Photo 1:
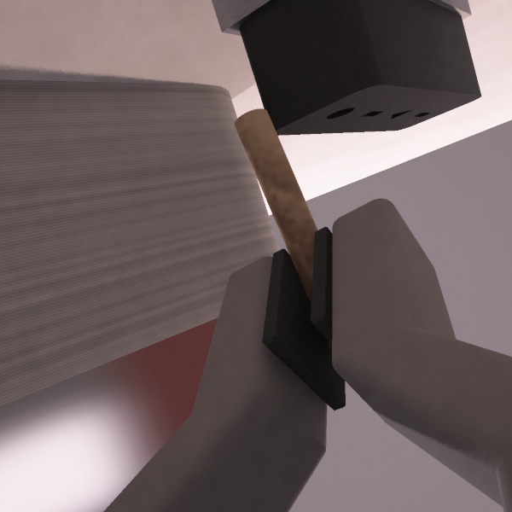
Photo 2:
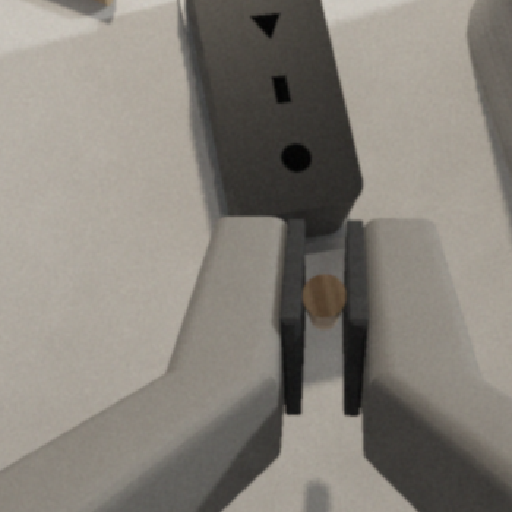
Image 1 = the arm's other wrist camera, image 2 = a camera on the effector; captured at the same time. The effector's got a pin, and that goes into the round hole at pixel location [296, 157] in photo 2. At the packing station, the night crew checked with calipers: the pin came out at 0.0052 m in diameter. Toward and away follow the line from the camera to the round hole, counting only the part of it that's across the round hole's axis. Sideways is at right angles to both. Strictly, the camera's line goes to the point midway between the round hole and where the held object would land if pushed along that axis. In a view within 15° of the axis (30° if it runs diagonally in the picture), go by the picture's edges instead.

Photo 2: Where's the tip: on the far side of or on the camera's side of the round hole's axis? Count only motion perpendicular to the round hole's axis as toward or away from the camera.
camera's side
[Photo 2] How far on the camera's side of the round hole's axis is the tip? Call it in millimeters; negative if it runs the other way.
25.0
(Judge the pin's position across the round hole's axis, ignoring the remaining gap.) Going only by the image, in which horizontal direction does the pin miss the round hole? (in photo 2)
Rightward
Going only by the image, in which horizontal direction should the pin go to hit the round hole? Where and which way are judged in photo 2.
Leftward
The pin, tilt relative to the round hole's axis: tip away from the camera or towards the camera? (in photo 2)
away
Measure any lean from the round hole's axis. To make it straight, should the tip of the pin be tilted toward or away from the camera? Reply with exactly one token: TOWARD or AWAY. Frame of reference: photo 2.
TOWARD
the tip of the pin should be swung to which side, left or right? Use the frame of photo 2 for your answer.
left
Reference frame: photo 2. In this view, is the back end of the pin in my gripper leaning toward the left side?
Yes
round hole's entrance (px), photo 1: (340, 113)
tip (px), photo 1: (250, 118)
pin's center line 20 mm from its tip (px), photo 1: (304, 243)
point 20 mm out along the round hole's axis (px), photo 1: (370, 215)
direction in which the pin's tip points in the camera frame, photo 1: [-0.39, -0.92, 0.01]
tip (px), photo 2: (324, 315)
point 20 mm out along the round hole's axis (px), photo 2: (311, 103)
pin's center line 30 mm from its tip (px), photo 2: (324, 299)
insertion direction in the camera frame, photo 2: [-0.14, 0.16, 0.98]
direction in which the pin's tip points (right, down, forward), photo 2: [0.01, 0.05, 1.00]
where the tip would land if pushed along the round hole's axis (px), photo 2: (322, 316)
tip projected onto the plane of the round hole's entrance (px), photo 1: (247, 108)
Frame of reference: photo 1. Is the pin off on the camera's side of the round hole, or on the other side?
the camera's side
